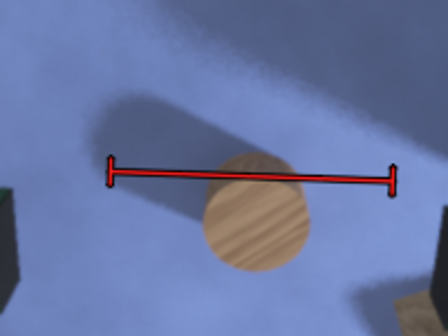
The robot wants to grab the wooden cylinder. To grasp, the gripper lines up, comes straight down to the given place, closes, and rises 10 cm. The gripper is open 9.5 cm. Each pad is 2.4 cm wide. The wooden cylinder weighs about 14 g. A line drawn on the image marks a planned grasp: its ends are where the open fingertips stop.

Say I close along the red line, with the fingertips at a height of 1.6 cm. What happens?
It's held firmly, and lifts cleanly.
